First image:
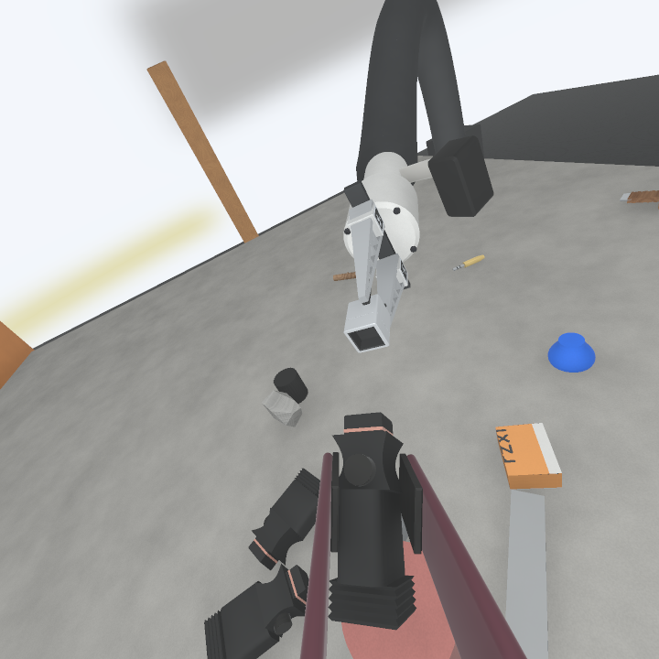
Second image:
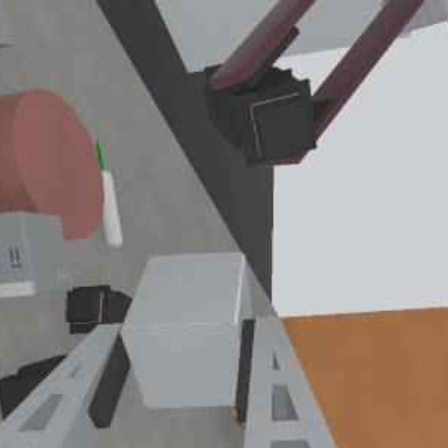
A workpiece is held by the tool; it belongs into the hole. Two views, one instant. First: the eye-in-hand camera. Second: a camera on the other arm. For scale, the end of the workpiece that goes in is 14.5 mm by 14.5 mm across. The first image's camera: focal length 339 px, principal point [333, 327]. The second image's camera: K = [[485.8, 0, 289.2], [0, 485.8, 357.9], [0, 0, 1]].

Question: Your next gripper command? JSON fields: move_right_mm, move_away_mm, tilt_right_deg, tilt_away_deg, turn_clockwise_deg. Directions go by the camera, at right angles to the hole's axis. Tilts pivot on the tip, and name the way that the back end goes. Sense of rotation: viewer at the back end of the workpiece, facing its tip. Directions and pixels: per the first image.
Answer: {"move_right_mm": -4.3, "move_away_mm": 23.3, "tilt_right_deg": -7, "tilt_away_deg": -15, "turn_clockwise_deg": -6}
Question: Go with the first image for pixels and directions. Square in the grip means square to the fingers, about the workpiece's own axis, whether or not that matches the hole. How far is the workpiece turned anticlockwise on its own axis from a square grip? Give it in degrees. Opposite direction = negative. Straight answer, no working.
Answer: +23.4
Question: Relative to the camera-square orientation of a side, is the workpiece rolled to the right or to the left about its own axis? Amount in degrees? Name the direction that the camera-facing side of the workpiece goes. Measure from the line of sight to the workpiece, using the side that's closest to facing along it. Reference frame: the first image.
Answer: Left, 18.2°
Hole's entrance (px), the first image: [366, 339]
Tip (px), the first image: [368, 418]
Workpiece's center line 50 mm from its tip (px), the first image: [373, 578]
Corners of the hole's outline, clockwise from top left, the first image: [348, 333], [373, 327], [384, 344], [360, 350]
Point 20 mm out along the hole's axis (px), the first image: [363, 367]
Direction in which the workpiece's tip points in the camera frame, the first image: [0.02, -0.88, 0.48]
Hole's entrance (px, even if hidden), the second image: [204, 294]
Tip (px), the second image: [284, 131]
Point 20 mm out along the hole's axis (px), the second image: [213, 248]
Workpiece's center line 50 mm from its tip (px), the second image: [245, 95]
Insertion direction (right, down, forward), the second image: [0.02, 0.66, -0.75]
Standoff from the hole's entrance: 0.0612 m
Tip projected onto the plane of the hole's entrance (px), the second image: [286, 226]
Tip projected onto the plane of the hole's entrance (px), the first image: [377, 309]
